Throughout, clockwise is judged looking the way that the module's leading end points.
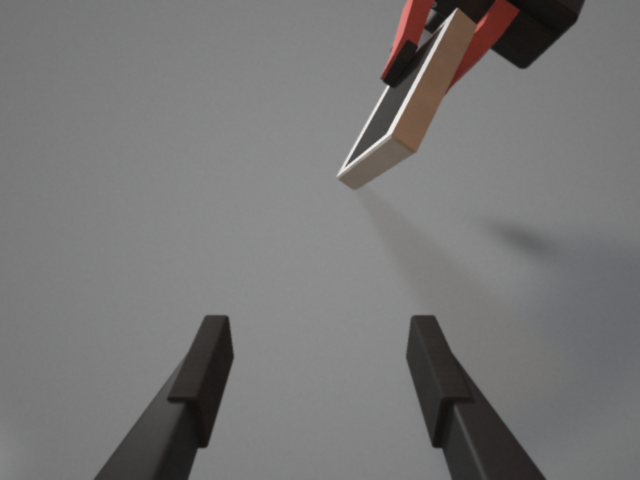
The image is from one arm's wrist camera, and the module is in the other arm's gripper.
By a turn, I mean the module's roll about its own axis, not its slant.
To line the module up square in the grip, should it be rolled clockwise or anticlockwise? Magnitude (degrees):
9° clockwise
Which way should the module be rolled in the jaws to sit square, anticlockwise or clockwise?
Clockwise
